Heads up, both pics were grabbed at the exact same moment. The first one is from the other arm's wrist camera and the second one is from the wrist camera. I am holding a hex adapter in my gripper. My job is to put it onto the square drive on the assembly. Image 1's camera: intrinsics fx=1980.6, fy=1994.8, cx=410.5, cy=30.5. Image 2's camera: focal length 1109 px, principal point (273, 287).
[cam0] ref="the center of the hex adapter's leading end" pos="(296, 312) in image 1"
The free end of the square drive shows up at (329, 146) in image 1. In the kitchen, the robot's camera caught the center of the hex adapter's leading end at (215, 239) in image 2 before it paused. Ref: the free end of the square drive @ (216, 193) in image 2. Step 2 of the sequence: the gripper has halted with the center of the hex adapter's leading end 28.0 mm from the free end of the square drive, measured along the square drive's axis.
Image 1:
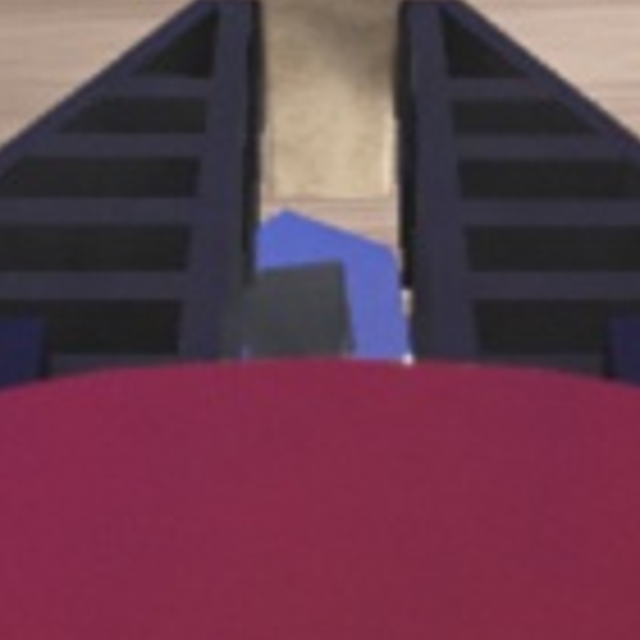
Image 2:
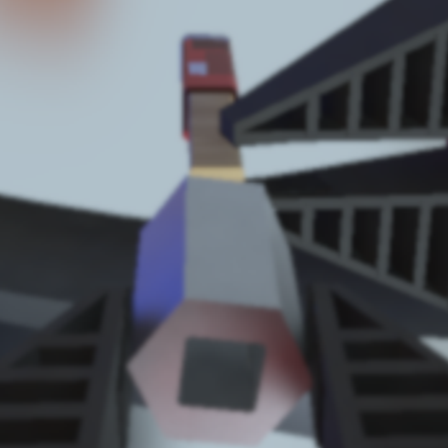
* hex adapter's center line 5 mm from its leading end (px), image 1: (298, 338)
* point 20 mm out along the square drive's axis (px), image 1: (328, 276)
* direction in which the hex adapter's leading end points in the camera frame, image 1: [0.01, -0.60, -0.80]
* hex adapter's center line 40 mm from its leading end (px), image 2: (221, 374)
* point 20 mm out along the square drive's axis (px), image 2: (220, 236)
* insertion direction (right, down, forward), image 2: [-0.08, -0.42, 0.90]
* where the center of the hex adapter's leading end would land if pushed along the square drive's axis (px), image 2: (211, 177)
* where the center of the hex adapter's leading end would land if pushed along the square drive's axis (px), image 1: (293, 135)

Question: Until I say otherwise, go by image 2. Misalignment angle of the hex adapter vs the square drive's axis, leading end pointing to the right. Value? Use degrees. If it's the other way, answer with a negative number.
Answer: 1

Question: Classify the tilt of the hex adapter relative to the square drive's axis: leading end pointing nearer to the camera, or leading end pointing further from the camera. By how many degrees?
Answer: nearer, 1 degree

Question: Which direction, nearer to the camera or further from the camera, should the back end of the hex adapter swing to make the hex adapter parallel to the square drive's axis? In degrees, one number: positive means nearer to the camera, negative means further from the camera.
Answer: 1

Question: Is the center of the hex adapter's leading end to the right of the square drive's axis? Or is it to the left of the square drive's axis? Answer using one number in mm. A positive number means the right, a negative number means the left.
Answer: -1

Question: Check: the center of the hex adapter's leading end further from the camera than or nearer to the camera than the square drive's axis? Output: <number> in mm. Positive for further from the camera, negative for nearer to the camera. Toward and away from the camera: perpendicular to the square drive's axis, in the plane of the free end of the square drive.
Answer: -3

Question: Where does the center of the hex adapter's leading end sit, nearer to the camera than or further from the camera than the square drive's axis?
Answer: nearer

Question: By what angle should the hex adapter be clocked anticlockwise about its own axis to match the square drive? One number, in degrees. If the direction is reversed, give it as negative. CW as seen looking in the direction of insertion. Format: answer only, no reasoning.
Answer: 7

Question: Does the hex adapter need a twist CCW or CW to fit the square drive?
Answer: It needs a 7° twist CCW.

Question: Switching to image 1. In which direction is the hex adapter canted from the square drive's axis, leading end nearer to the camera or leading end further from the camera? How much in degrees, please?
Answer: nearer, 1 degree

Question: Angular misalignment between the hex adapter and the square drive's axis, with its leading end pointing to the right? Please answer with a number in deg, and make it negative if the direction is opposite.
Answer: -2
